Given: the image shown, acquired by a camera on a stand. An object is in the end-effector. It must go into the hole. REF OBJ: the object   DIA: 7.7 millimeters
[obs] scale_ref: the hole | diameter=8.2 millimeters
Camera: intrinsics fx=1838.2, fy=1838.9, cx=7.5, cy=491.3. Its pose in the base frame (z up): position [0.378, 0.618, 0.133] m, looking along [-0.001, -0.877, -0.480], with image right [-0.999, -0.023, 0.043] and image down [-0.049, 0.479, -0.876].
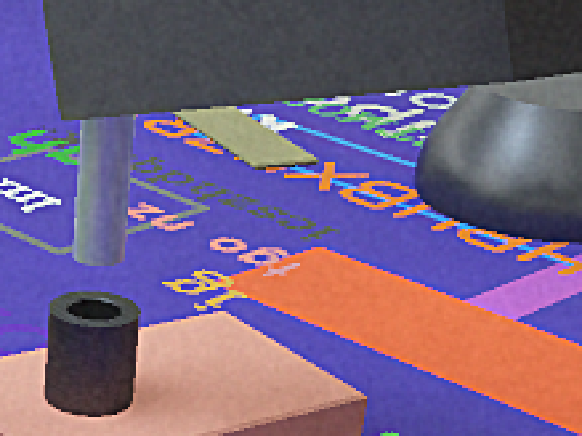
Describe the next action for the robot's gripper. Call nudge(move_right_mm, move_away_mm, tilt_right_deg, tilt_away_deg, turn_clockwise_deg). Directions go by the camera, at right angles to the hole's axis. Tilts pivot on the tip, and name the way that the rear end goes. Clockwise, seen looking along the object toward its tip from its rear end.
nudge(0.0, 0.0, 0, 0, 0)
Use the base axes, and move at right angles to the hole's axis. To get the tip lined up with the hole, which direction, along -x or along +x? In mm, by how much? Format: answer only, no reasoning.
0.0 mm
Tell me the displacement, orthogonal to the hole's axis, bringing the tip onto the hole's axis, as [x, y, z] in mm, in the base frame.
[0.0, 0.0, 0.0]
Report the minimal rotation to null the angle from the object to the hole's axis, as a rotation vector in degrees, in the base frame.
[0, 0, 0]
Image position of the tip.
(98, 256)
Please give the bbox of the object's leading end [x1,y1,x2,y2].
[72, 247, 124, 266]
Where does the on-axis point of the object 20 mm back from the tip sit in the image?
(107, 125)
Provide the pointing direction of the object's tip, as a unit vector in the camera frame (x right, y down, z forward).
[-0.04, 0.88, 0.48]
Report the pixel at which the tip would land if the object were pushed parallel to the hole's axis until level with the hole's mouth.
(94, 308)
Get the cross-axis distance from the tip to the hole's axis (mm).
0.0 mm
